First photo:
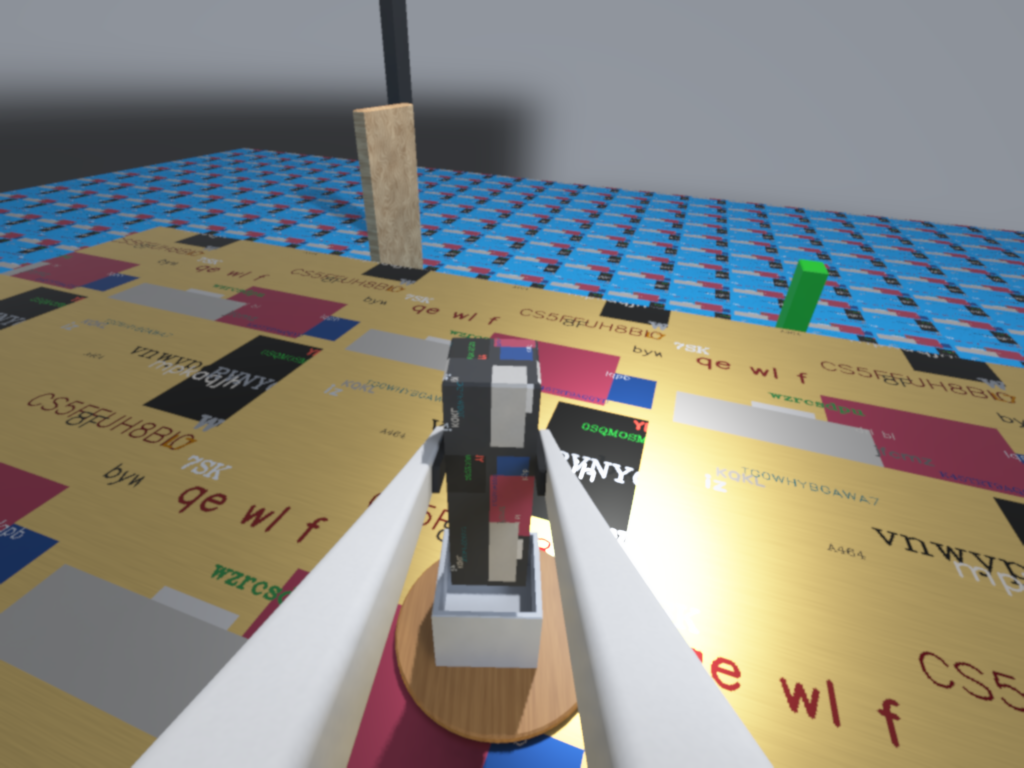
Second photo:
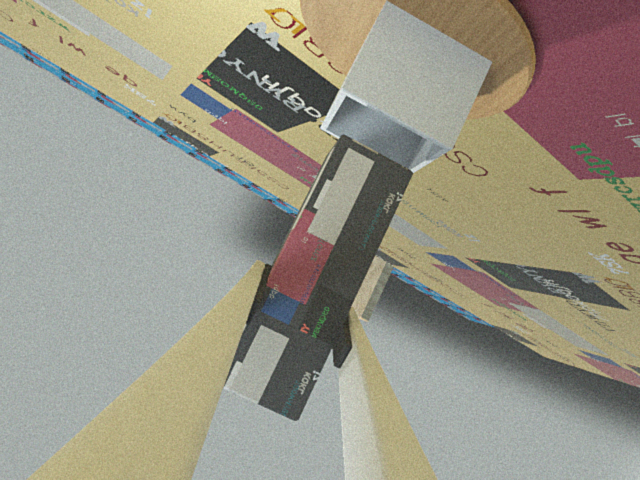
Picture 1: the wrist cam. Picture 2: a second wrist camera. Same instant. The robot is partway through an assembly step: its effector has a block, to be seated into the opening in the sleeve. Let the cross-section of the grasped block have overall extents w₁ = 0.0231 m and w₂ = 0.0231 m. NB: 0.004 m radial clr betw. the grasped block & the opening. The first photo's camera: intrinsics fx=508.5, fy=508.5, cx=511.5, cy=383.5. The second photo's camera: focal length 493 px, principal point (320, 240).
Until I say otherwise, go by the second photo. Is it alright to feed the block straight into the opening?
Yes. It's lined up and straight, so guide it straight in.
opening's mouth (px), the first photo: (489, 569)
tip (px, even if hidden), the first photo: (490, 556)
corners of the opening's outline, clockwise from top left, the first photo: (448, 532), (533, 534), (536, 612), (438, 610)
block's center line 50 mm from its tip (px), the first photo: (491, 438)
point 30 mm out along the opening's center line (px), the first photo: (490, 507)
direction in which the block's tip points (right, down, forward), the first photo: [-0.03, 0.84, 0.55]
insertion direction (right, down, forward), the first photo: [-0.03, 0.84, 0.55]
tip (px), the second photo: (368, 161)
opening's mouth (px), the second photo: (379, 138)
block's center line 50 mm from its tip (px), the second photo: (295, 312)
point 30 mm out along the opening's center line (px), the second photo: (337, 224)
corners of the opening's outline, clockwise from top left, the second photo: (346, 95), (443, 148), (405, 172), (325, 129)
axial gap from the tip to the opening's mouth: 9 mm
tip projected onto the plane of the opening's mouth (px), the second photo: (380, 136)
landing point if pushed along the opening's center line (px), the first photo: (489, 573)
